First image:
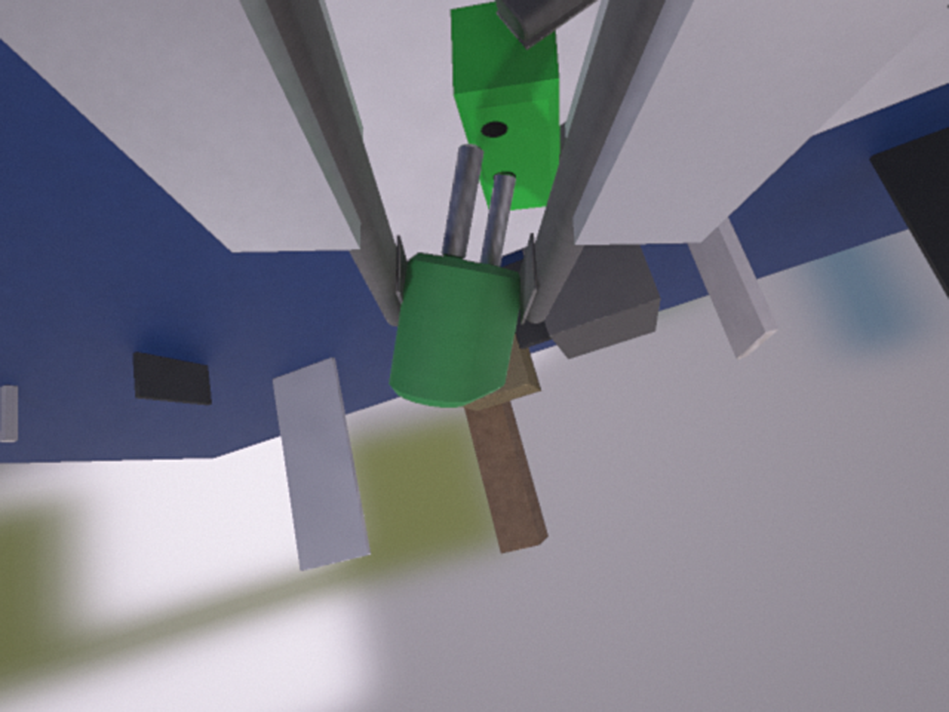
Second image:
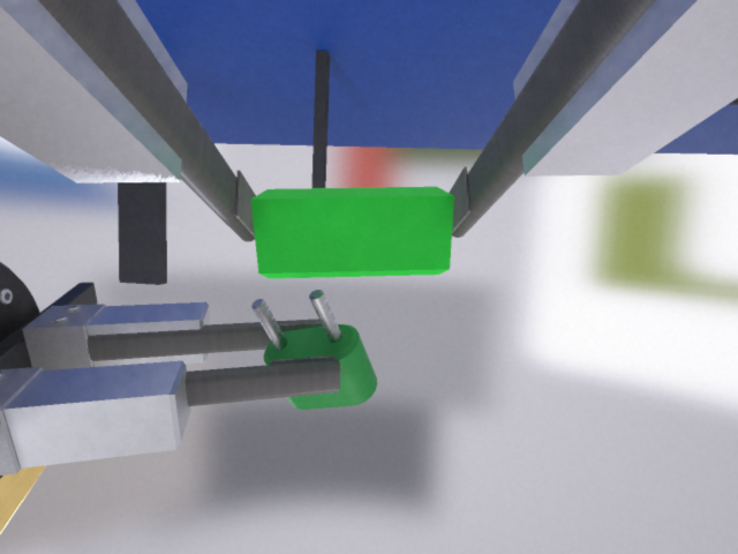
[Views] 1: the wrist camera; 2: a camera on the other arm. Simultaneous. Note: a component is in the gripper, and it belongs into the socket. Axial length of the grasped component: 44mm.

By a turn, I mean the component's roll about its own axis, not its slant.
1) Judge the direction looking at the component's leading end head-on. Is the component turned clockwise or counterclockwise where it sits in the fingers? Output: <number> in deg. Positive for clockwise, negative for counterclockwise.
+23
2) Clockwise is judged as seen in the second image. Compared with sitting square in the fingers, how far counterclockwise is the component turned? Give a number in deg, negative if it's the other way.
-23
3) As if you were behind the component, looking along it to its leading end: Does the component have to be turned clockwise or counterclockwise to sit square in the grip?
clockwise
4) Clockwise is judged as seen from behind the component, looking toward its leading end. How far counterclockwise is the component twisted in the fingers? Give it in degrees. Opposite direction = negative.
+23
